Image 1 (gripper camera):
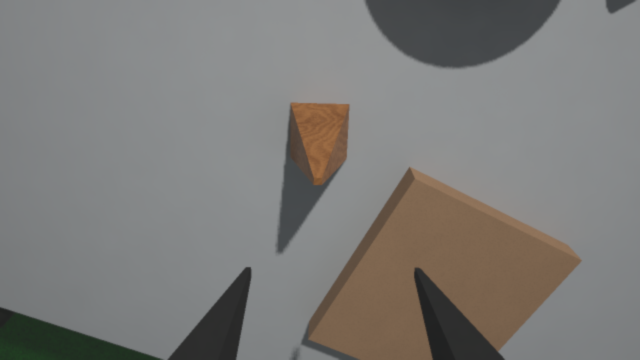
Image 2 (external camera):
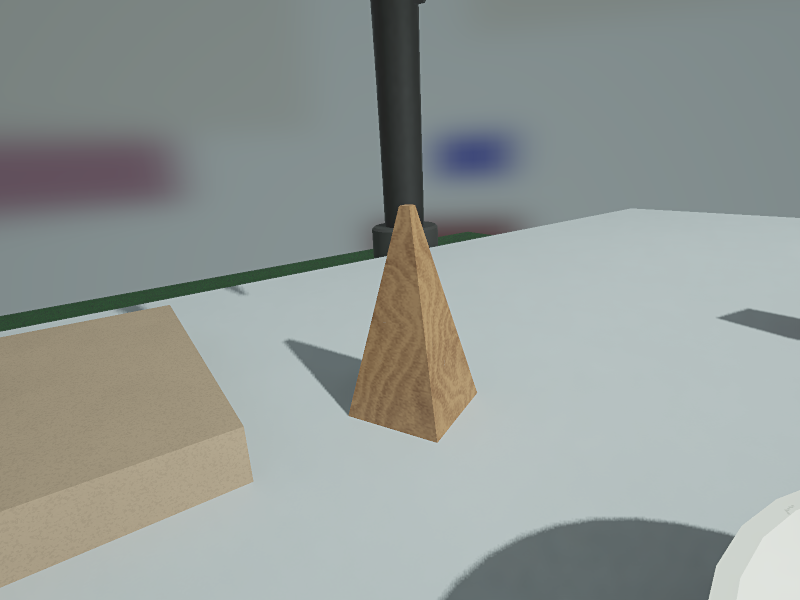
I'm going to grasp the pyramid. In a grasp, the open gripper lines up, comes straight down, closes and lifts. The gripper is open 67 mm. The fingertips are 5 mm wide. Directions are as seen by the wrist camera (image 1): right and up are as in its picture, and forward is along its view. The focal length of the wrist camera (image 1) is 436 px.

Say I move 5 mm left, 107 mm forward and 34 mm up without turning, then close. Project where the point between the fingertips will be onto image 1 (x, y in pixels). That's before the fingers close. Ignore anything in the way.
[320, 185]

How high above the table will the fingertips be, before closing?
53 mm

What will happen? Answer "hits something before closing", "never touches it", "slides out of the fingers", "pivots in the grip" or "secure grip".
never touches it

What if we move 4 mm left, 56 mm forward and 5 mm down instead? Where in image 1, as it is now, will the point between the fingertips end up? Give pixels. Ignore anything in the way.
[321, 258]

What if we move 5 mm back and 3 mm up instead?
[333, 266]

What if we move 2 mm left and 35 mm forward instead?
[327, 257]

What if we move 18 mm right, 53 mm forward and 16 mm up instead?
[363, 219]
